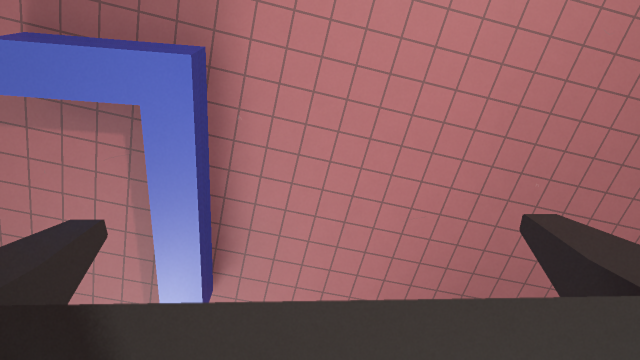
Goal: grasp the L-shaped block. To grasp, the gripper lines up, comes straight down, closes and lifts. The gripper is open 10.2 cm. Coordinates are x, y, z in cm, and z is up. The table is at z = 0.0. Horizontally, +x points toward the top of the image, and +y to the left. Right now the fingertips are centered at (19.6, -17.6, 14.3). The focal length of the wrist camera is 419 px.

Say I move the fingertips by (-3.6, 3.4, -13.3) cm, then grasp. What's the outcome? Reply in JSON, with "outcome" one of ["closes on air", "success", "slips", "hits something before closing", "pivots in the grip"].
{"outcome": "hits something before closing"}
